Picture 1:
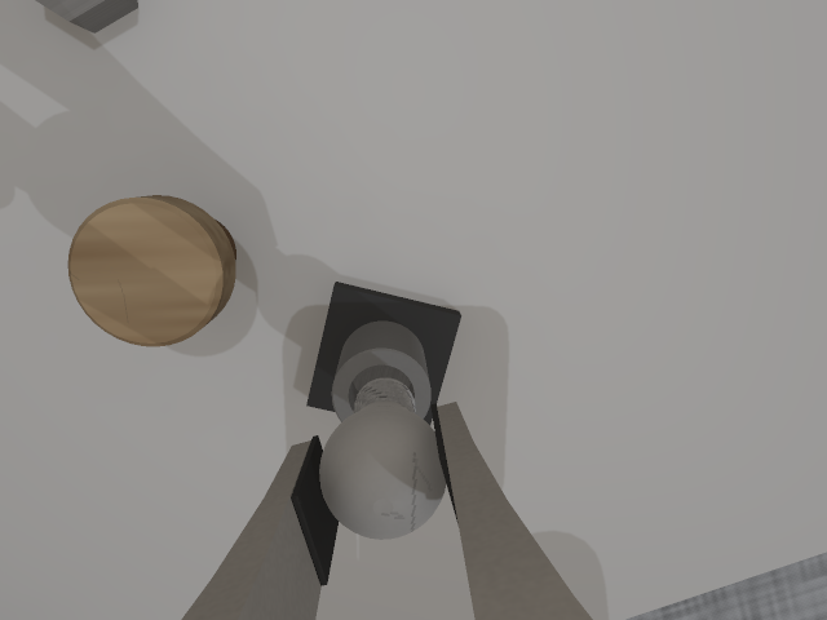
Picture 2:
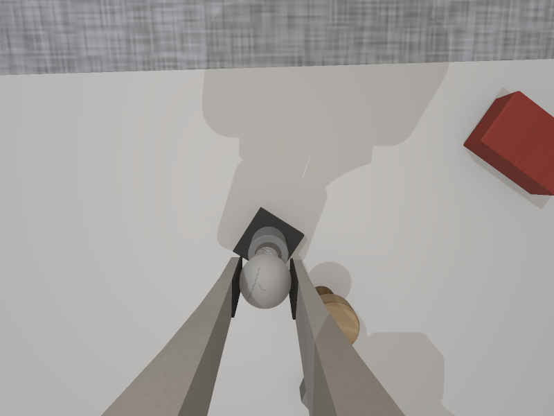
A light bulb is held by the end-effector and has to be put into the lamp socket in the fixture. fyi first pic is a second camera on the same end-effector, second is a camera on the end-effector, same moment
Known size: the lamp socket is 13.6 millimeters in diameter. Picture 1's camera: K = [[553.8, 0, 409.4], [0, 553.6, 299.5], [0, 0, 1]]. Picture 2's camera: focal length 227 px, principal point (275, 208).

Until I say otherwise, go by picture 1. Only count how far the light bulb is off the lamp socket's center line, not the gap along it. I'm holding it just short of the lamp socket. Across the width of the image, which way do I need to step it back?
To the left.
